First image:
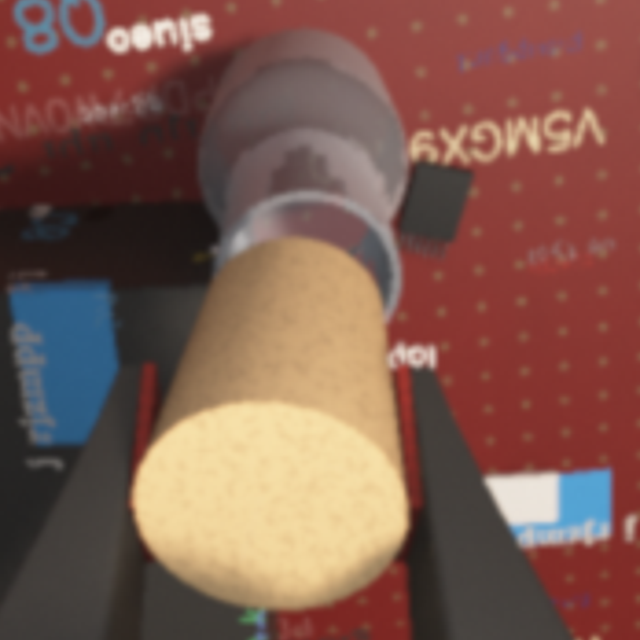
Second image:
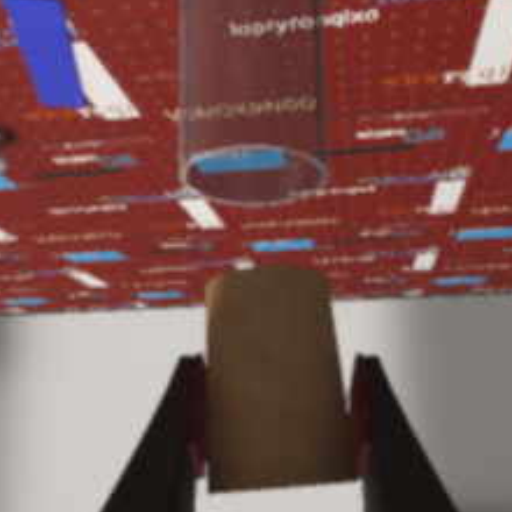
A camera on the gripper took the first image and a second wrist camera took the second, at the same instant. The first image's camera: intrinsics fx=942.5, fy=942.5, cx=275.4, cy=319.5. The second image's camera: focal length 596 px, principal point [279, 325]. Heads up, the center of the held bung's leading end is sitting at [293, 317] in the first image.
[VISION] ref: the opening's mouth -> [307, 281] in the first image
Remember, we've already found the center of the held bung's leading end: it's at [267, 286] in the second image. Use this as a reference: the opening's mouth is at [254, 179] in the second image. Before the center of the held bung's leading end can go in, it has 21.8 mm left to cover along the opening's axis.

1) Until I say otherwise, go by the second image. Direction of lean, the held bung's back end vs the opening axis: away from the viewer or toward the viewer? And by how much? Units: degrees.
toward, 6°
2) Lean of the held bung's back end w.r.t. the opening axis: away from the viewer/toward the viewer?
toward
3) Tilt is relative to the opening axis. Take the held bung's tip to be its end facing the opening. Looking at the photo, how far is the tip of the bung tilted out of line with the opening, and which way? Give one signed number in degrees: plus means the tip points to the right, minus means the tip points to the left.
-4°
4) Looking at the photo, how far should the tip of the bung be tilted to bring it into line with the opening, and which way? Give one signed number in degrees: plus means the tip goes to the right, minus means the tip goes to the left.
4°
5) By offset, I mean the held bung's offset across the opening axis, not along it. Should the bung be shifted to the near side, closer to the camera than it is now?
Yes
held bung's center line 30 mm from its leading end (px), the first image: [276, 453]
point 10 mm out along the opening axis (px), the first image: [308, 306]
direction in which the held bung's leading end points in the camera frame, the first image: [0.08, -0.51, 0.85]
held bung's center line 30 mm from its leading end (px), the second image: [278, 434]
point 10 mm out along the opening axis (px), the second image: [254, 226]
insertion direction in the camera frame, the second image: [-0.02, -0.99, 0.16]
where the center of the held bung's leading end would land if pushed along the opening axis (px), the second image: [265, 185]
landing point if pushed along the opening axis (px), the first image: [293, 261]
